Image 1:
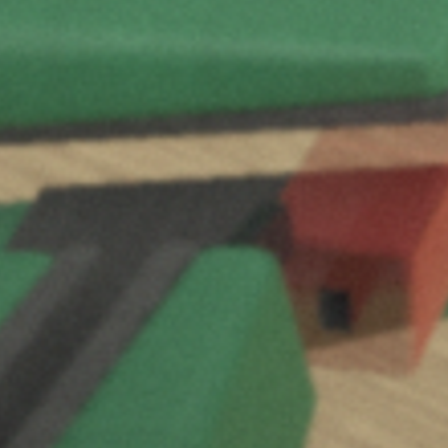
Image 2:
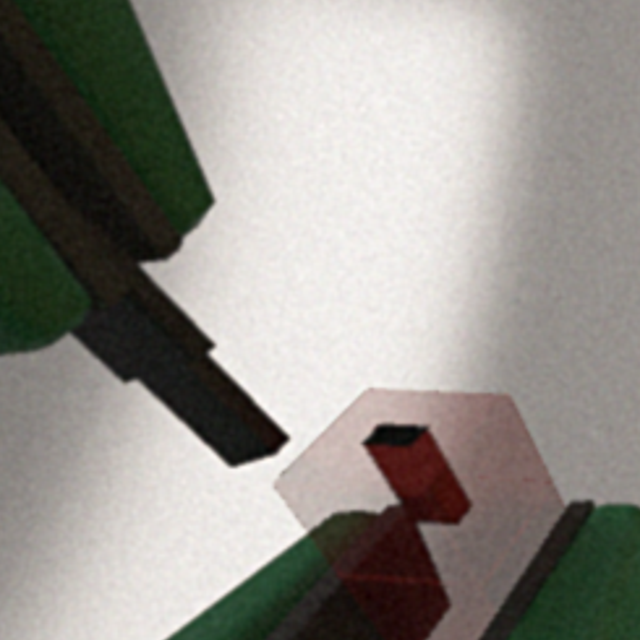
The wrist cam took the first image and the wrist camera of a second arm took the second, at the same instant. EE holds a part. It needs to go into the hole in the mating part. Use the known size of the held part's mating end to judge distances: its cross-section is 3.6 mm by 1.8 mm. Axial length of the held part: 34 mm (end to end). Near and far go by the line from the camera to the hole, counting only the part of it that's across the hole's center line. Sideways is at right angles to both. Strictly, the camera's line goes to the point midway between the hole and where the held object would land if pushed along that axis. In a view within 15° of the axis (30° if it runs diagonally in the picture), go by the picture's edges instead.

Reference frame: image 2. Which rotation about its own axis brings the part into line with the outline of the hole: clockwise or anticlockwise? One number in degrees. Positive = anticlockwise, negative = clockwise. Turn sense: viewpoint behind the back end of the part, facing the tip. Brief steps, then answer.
Across its tip, its midline runs from (254, 463) to (270, 444)
Matched to the hole, that would run from (252, 463) to (272, 444)
So it's rolled about 11° anticlockwise
=> -11
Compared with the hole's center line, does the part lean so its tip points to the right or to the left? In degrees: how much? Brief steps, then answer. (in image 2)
Tip at (262, 453)
10 mm back along its center line: (149, 343)
If it were straight, that would be at (182, 341)
The difference has a component of 30.2 px to the left
At about 20.73 px/mm, that's 30.2 / 20.73 = 1.5 mm
Its back end leans asin(1.5 / 10) = 9° that way, so its tip points to the right
=> 9 degrees right
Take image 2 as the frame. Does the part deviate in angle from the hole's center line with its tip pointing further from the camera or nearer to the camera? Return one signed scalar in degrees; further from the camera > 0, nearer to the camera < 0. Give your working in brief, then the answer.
If it were straight, the part would be seen about 57° from end-on
It's seen about 70° from end-on
Its back end leans 70 - 57 = 13° further from the camera, so its tip points nearer to the camera
=> -13
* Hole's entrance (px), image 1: (335, 310)
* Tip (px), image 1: (278, 226)
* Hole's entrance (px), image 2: (395, 435)
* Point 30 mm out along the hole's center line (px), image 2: (154, 33)
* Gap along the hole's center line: 0.6 mm
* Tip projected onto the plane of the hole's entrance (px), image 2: (266, 460)
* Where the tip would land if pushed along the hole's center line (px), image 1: (283, 220)
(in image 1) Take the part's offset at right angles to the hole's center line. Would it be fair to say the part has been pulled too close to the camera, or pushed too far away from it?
pulled
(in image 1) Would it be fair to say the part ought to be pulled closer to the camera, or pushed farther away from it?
pushed
